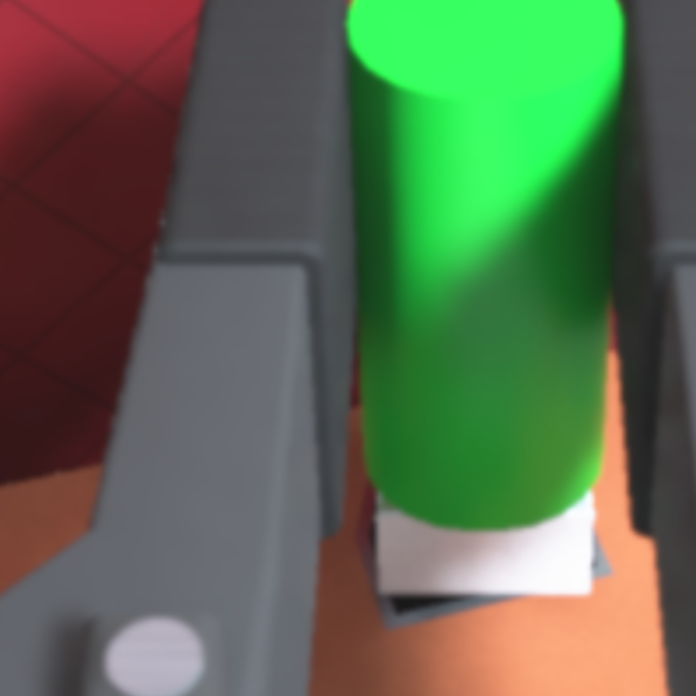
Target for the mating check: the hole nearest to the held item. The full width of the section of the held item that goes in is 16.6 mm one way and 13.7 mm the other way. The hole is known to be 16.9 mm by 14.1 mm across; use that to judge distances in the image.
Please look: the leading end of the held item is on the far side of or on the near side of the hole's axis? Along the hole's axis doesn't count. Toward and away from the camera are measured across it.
Near side
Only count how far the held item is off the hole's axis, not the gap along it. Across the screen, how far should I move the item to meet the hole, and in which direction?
1.0 mm to the left
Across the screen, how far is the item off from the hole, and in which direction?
1.0 mm to the right
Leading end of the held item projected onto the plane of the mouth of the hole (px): [483, 540]
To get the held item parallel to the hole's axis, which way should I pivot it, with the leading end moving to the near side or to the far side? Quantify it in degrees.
1° to the far side
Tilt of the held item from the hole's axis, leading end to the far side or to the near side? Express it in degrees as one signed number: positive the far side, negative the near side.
-1
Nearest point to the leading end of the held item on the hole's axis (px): [471, 514]
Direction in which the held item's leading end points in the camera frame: [0.00, 0.82, 0.57]
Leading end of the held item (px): [483, 528]
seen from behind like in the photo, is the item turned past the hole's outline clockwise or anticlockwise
clockwise
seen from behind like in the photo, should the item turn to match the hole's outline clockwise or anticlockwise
anticlockwise
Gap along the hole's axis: 1.5 mm
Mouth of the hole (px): [471, 526]
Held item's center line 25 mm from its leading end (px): [484, 301]
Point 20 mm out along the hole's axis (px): [472, 352]
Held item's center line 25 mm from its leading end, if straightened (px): [485, 305]
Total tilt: 1°
